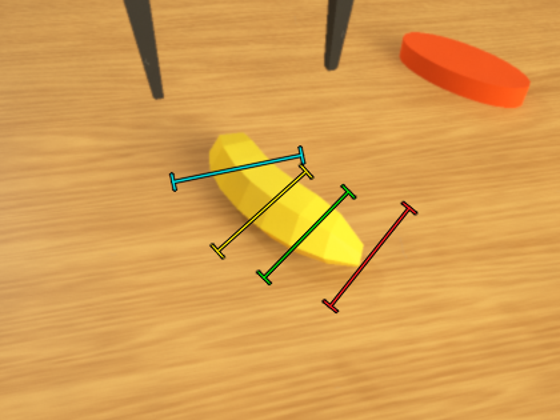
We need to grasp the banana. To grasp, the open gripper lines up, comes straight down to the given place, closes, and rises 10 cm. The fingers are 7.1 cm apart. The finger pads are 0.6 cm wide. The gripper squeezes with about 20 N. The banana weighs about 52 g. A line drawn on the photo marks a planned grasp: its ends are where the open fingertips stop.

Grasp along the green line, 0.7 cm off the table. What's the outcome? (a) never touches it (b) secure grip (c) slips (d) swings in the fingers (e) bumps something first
b
